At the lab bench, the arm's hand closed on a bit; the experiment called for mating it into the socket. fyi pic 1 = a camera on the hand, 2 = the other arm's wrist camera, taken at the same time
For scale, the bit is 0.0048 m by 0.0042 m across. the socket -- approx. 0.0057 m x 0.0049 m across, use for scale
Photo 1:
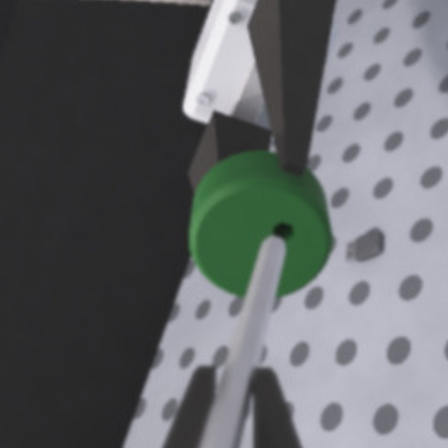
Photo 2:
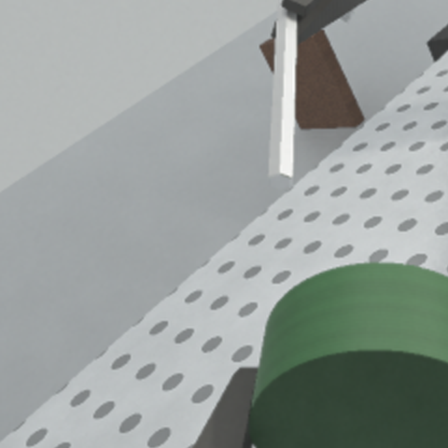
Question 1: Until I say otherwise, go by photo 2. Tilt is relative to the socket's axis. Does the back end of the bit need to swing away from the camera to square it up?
Yes

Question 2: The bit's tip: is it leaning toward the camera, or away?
away

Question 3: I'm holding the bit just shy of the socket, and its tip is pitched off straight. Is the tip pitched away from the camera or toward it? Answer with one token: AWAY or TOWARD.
AWAY

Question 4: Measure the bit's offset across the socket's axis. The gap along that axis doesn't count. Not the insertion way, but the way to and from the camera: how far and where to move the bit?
7 mm farther from the camera

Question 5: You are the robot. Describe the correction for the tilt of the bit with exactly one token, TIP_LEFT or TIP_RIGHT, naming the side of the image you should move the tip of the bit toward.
TIP_LEFT

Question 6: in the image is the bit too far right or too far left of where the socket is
too far left

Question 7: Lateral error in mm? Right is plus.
-14 mm

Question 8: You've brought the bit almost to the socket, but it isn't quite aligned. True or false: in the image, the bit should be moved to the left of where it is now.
False
